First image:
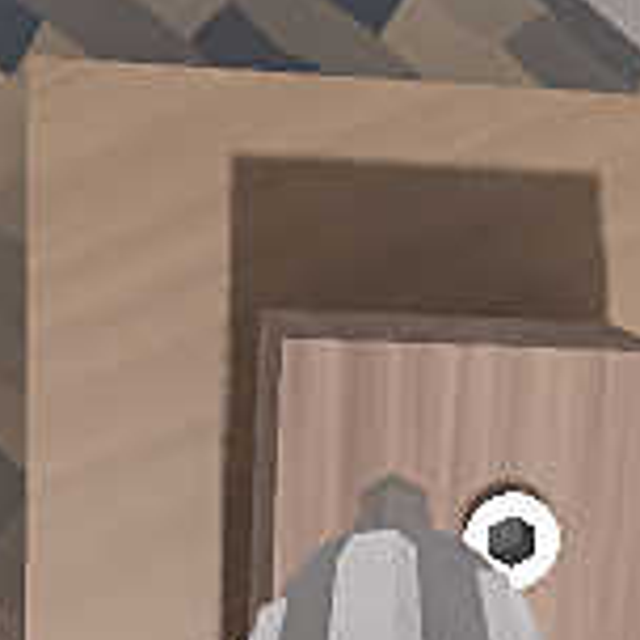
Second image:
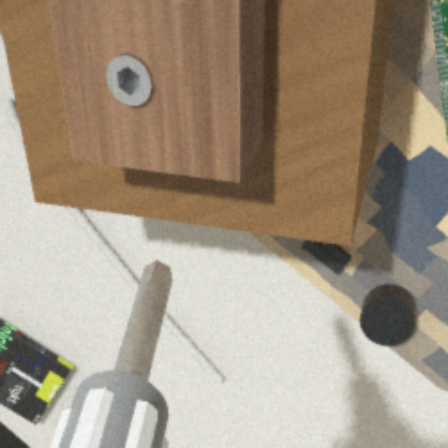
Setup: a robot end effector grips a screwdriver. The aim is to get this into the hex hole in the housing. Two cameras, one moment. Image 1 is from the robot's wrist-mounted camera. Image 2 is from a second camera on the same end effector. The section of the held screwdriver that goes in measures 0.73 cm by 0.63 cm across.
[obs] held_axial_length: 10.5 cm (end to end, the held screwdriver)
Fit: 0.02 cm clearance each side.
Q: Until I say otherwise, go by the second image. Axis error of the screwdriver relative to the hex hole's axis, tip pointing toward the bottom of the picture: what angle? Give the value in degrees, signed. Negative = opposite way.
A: -1
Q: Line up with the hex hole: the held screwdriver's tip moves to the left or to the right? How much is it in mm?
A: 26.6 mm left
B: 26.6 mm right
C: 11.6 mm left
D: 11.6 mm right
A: A
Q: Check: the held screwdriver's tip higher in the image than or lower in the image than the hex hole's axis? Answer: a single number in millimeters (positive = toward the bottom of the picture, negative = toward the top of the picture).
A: 20.4
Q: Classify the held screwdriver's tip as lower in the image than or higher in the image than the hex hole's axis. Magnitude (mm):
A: Lower, 20.4 mm
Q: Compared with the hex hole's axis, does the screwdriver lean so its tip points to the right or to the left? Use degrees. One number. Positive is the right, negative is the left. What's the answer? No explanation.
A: -8
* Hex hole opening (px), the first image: [511, 541]
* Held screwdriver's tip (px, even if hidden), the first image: [393, 508]
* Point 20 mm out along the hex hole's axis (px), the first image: [544, 576]
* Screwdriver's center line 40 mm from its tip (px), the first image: [395, 608]
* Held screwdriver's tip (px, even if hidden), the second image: [158, 272]
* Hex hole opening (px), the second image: [128, 81]
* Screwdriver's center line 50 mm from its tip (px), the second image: [124, 400]
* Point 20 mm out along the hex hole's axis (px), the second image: [105, 105]
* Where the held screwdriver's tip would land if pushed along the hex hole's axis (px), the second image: [225, 159]
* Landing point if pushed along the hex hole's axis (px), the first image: [313, 398]
